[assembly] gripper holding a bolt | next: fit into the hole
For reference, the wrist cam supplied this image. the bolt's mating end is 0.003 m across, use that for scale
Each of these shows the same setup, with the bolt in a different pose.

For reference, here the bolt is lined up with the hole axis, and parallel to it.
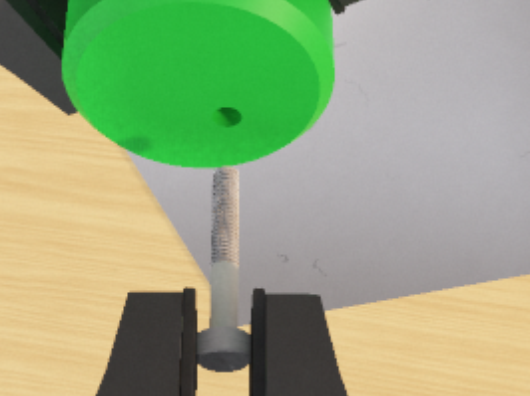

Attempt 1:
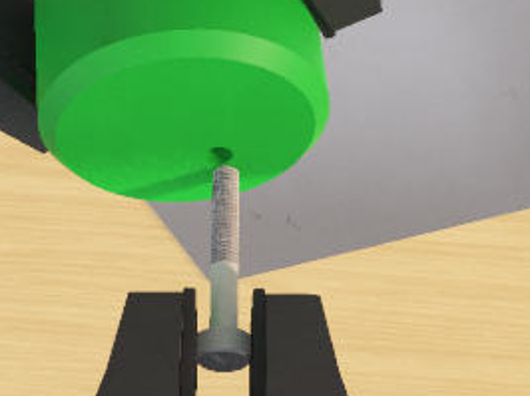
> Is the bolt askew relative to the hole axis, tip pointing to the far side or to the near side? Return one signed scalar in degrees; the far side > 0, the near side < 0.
6

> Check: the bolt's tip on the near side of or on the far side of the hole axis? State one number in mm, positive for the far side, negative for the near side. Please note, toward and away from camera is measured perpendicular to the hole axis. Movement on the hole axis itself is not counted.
3.3

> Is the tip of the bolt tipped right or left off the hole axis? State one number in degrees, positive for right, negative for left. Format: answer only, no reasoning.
5
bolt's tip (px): [226, 173]
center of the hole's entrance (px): [217, 155]

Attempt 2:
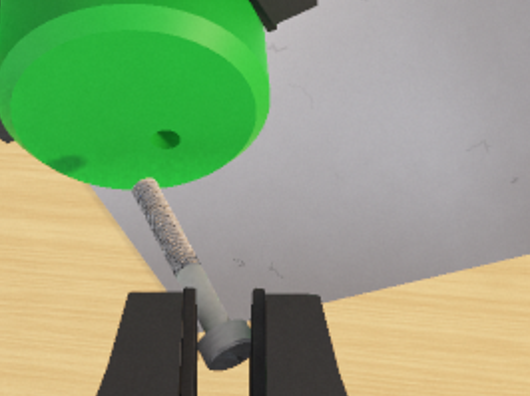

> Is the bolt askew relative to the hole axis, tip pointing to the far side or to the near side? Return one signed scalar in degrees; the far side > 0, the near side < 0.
2

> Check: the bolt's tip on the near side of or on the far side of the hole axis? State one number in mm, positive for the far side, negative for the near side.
-0.6

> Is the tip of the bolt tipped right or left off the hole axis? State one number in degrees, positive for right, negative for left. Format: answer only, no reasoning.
-22
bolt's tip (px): [144, 186]
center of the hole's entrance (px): [165, 139]

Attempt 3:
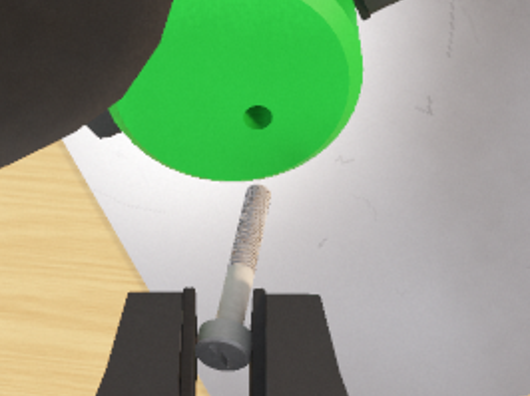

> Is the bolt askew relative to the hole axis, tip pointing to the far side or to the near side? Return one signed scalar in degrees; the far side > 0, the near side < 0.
-3

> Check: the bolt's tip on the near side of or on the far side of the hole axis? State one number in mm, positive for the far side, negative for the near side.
3.3

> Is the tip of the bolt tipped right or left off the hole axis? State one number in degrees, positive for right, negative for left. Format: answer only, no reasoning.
10
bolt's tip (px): [258, 192]
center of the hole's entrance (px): [257, 117]

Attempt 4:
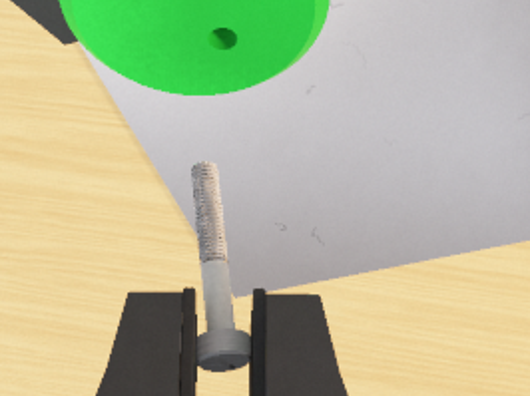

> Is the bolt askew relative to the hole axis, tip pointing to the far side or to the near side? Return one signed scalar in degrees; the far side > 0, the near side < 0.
-3

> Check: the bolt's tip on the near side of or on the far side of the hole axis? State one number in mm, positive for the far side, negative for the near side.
2.5

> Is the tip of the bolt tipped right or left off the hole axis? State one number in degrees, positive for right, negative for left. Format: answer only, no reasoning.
-6
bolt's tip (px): [204, 168]
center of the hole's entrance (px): [222, 39]
